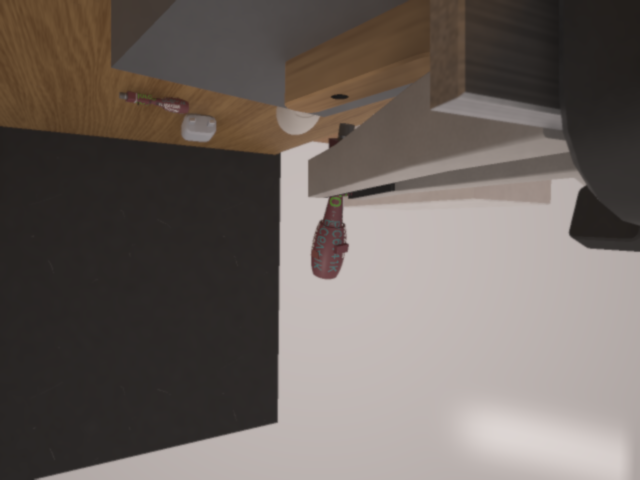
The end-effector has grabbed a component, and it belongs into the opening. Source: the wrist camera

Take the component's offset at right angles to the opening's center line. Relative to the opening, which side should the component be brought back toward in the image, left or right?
Left

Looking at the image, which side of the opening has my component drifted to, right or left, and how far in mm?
Right, 3 mm

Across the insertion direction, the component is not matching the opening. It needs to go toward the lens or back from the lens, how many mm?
Toward the lens, 2 mm.

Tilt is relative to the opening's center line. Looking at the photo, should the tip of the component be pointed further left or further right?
It should be pointed further left.

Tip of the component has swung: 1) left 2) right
2

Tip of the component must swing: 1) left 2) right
1

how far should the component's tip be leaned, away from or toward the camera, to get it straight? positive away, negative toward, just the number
+19.8°
